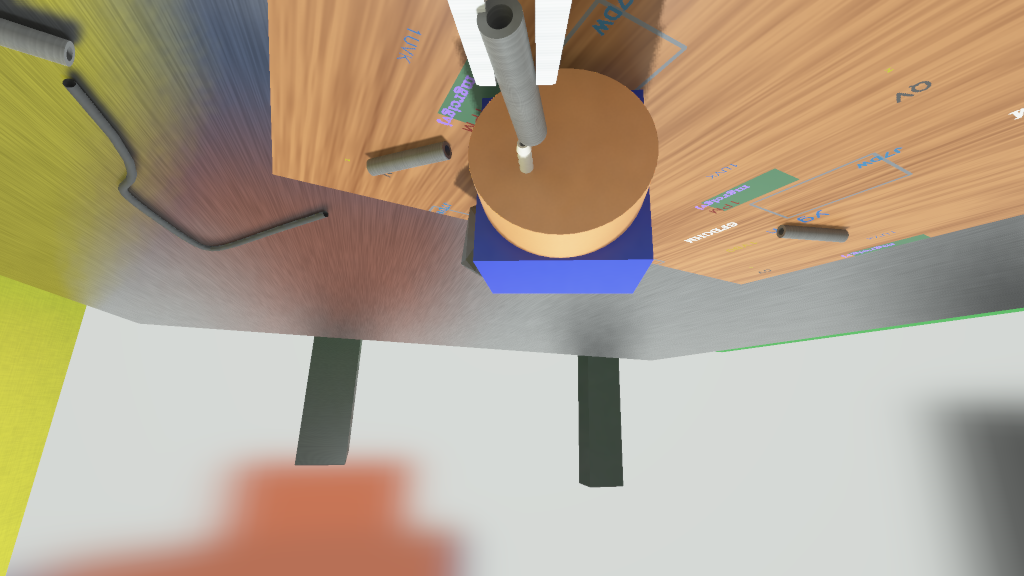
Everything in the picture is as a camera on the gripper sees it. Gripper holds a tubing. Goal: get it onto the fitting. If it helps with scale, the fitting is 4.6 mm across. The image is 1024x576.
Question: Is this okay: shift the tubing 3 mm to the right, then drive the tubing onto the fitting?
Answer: Not yet. That move goes the wrong way. Tilt the tubing's back end 5° to the right and 8° away from the viewer, pivoting on its leading end. Move the tubing 3 mm to the left. Then slide it straight on.
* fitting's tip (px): (523, 143)
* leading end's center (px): (532, 132)
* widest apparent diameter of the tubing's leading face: 31 px
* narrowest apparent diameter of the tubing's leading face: 28 px
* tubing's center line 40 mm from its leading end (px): (504, 34)
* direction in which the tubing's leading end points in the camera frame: [0.18, 0.12, 0.98]
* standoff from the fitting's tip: 5 mm
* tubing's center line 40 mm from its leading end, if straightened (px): (518, 6)
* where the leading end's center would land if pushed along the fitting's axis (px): (533, 142)
